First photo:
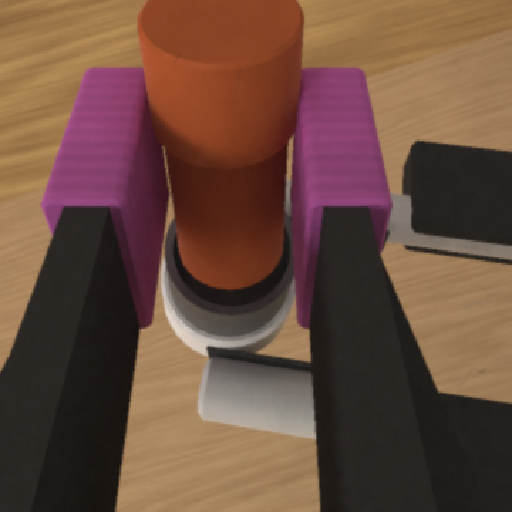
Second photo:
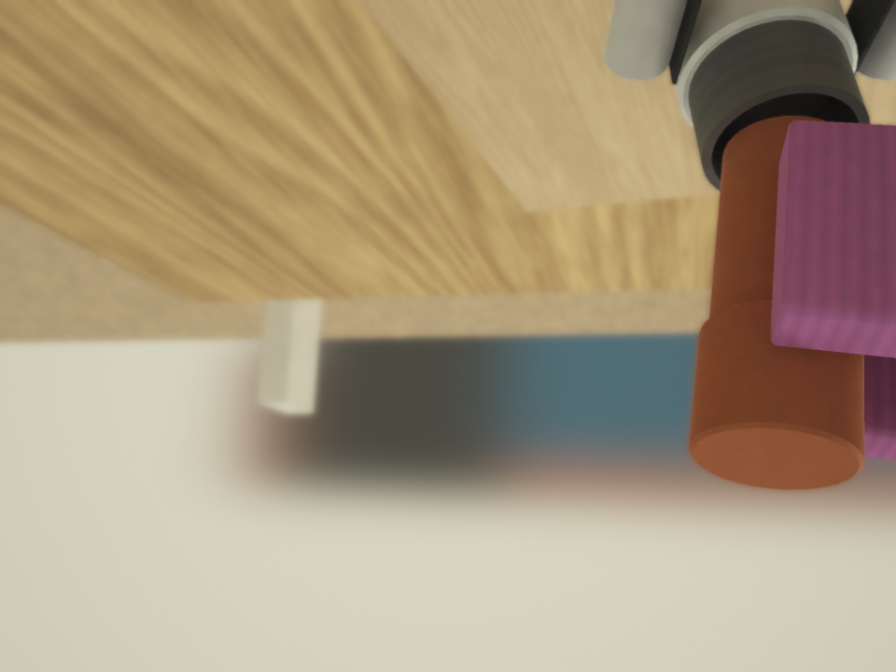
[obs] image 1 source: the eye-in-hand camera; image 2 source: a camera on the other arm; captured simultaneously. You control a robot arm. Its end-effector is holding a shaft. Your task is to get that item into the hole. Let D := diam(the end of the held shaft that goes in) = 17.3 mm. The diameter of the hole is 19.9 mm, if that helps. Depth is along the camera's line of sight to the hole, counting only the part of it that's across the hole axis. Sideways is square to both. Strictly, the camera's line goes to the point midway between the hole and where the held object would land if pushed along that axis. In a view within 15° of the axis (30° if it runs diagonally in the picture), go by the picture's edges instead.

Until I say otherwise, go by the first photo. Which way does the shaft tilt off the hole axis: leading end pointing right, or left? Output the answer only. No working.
right

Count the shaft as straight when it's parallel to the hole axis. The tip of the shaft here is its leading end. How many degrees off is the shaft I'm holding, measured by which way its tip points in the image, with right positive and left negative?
4°

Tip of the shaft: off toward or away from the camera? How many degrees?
Toward, 12°

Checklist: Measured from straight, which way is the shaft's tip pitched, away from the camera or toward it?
The tip is pitched 12° toward the camera.

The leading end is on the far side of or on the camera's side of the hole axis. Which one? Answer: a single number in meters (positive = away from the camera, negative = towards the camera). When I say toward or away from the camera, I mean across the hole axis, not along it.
0.0000

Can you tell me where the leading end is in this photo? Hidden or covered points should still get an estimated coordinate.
(231, 241)

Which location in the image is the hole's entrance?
(232, 246)

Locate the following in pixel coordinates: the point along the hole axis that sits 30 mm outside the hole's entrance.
(239, 158)

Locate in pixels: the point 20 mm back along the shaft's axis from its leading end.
(227, 161)

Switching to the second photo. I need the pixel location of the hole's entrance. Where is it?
(784, 147)

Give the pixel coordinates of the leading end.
(787, 158)

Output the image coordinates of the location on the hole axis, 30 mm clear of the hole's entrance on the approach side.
(833, 323)

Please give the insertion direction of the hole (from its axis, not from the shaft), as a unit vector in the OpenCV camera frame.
[0.00, -0.84, 0.54]

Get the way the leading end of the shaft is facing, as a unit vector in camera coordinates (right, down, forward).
[0.20, -0.87, 0.45]

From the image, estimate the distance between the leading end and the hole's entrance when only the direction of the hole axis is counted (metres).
0.0020

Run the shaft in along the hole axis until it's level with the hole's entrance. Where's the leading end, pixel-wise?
(784, 148)

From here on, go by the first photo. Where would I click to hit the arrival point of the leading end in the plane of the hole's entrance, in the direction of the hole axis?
(230, 246)
